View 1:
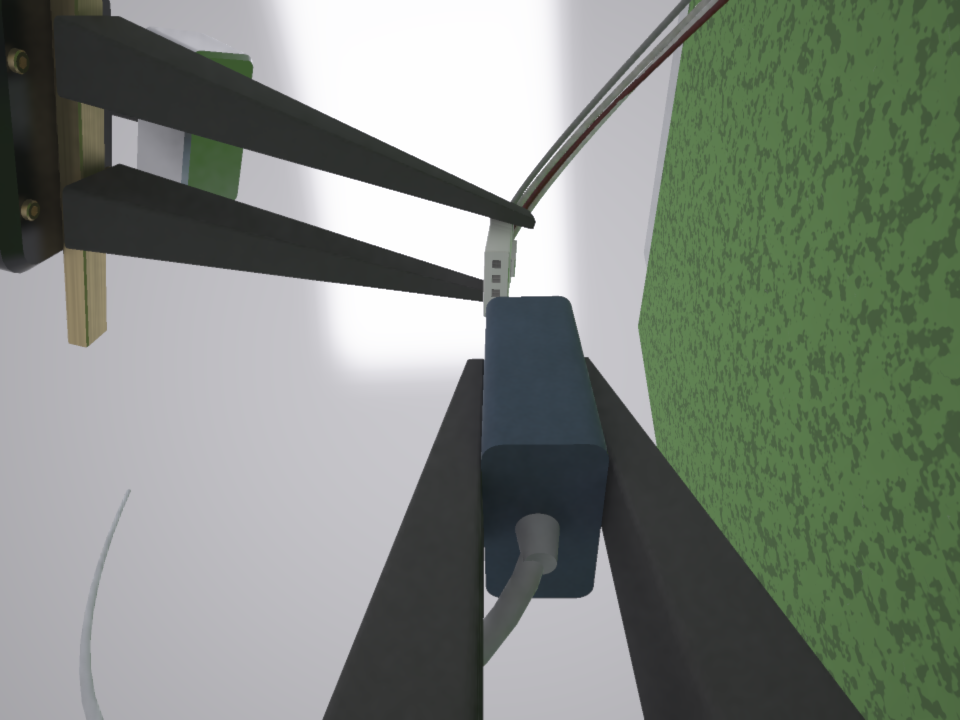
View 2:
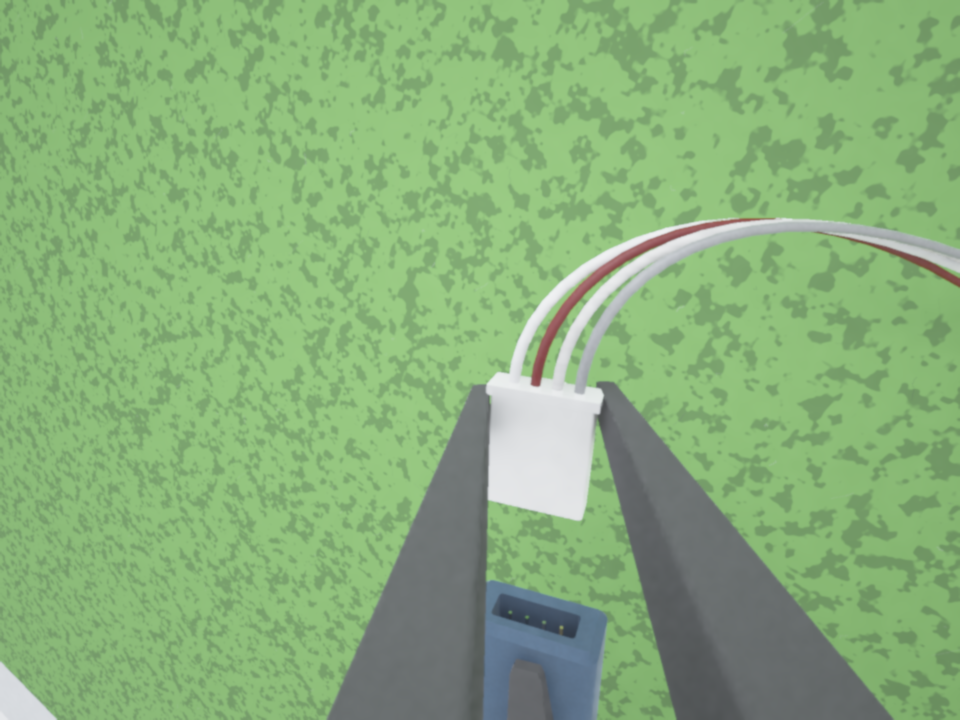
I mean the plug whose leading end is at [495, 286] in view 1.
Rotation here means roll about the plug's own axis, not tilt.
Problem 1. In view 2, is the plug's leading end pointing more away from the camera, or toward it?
Away
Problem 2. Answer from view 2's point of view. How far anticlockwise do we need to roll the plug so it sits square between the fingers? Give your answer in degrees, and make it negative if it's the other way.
16.5
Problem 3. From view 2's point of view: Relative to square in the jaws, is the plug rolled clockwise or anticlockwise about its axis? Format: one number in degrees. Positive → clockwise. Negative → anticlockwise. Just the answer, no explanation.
16.5
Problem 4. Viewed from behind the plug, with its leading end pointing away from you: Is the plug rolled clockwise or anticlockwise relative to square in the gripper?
Clockwise
